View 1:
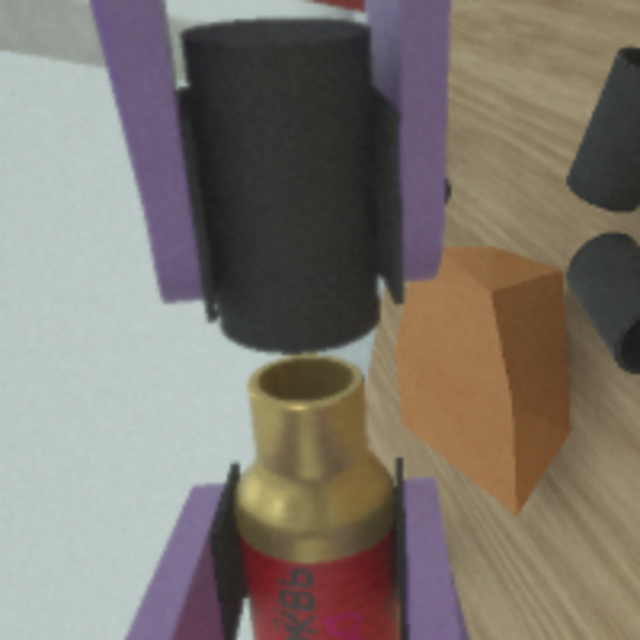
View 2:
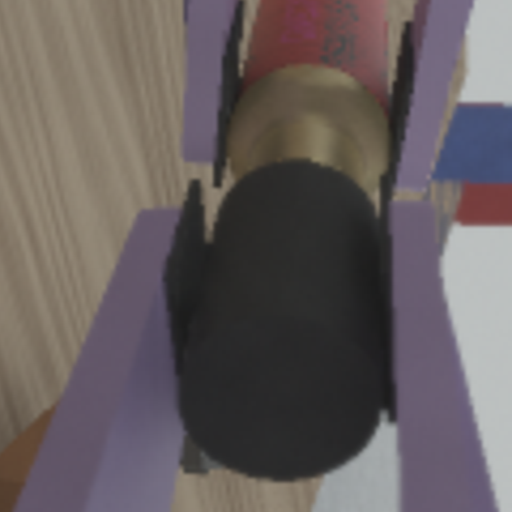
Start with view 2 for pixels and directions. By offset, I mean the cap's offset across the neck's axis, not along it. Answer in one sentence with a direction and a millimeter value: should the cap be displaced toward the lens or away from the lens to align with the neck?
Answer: It should be displaced 2.3 mm away from the lens.
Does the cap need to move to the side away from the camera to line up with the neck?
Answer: Yes
